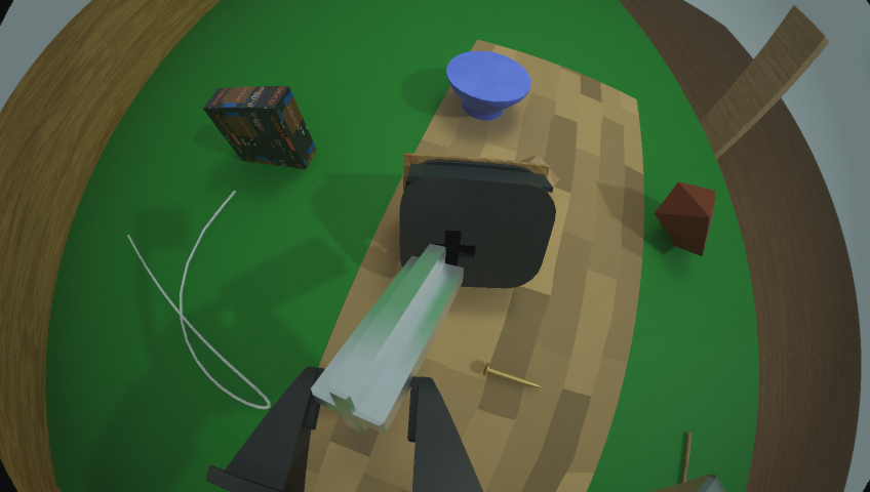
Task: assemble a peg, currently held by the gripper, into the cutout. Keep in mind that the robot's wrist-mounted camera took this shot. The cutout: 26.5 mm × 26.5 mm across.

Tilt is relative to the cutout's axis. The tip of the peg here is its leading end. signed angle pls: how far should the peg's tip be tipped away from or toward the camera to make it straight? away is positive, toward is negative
-3°
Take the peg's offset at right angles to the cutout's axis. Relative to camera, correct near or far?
Far
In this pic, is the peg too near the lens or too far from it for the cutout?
Too near
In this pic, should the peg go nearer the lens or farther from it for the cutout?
Farther
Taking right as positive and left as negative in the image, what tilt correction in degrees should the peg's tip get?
-19°
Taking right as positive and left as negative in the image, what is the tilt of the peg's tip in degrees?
19°
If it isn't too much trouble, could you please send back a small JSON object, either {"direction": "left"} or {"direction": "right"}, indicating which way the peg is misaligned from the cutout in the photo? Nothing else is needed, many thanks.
{"direction": "left"}
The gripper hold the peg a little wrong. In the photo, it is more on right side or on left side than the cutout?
Left side
